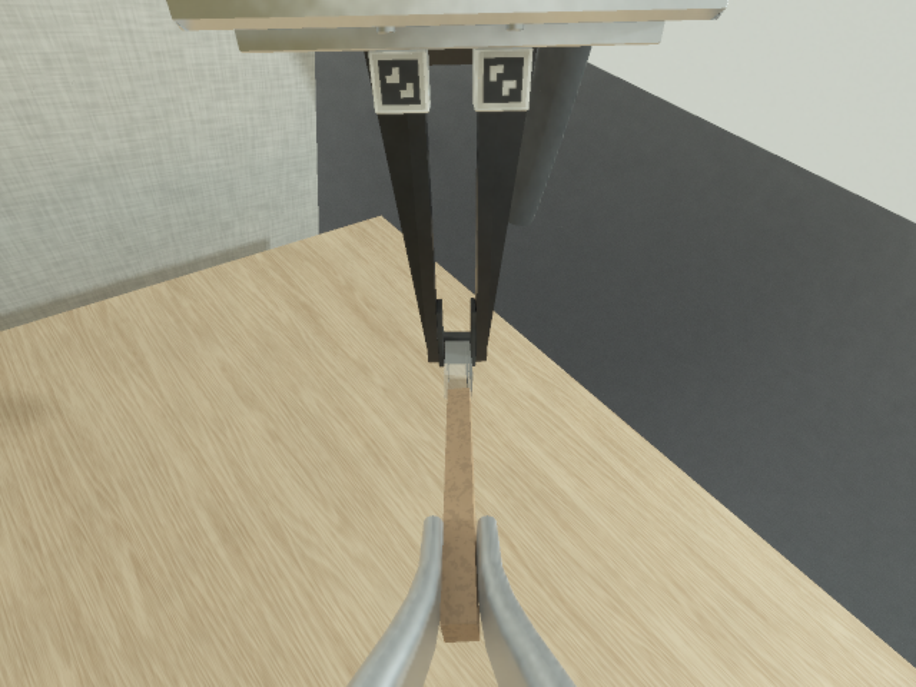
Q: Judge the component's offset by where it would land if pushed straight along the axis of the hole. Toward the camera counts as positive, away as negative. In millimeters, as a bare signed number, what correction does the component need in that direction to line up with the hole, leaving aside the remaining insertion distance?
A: -9

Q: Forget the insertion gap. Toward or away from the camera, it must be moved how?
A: Away from the camera

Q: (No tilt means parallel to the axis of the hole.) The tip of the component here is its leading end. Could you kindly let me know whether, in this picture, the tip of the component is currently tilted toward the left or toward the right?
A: The tip is tilted toward the right.

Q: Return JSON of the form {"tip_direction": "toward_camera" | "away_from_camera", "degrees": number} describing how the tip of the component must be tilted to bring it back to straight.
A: {"tip_direction": "away_from_camera", "degrees": 3}

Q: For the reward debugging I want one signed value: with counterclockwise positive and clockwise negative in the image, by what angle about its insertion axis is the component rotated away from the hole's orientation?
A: 9°

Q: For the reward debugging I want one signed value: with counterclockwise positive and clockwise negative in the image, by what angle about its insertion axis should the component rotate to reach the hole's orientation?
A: -9°

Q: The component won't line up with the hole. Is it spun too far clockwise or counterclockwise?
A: It's spun 9° too far counterclockwise.
